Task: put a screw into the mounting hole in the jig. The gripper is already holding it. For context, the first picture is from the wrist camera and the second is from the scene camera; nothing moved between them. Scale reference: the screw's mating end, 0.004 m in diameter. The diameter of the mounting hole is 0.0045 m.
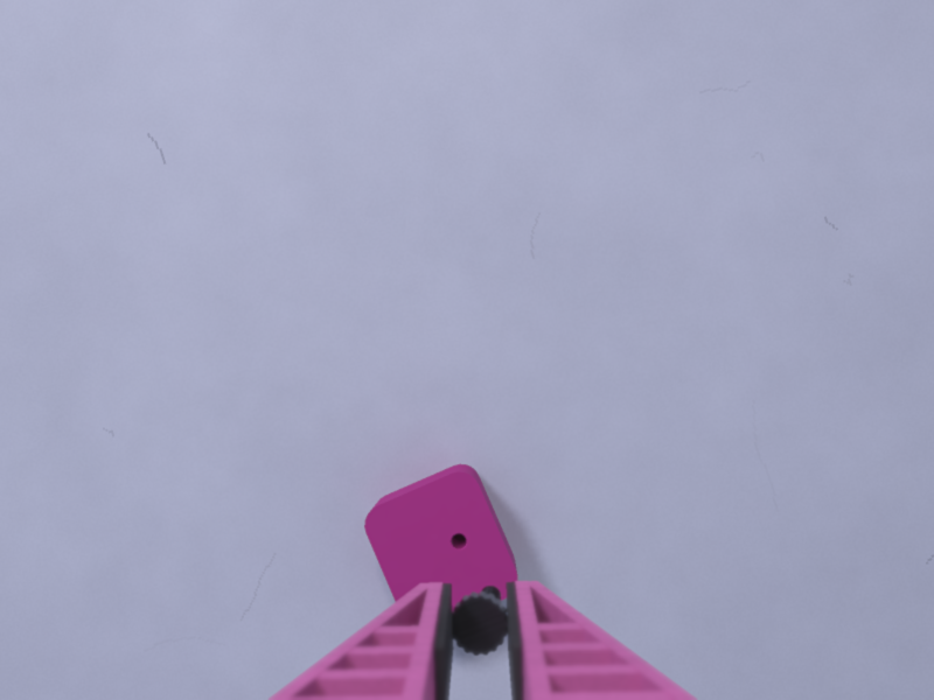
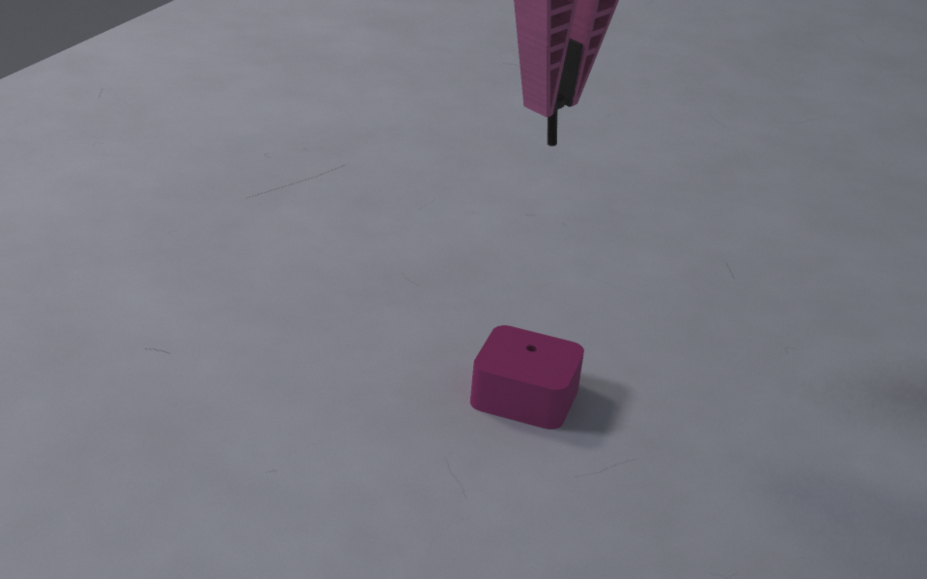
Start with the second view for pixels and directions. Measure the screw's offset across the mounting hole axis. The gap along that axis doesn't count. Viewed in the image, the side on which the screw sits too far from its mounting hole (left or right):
Left
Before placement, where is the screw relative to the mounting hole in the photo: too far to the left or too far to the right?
It's too far to the left.
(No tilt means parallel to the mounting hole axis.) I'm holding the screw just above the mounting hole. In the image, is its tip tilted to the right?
Yes
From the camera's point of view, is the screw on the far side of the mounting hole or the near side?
The far side
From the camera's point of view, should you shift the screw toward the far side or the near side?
The near side
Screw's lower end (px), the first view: (490, 595)
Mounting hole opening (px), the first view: (458, 541)
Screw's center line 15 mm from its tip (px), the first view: (481, 617)
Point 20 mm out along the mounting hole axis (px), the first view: (456, 557)
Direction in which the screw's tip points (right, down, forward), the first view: [0.13, 0.06, 0.99]
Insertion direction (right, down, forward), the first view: [0.02, 0.02, 1.00]
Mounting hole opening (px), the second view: (532, 348)
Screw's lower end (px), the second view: (552, 144)
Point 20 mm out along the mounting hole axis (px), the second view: (537, 308)
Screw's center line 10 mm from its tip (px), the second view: (552, 121)
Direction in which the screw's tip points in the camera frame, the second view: [0.03, 0.82, 0.58]
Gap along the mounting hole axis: 88.5 mm
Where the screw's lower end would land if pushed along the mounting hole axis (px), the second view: (529, 331)
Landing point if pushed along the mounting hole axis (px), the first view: (488, 511)
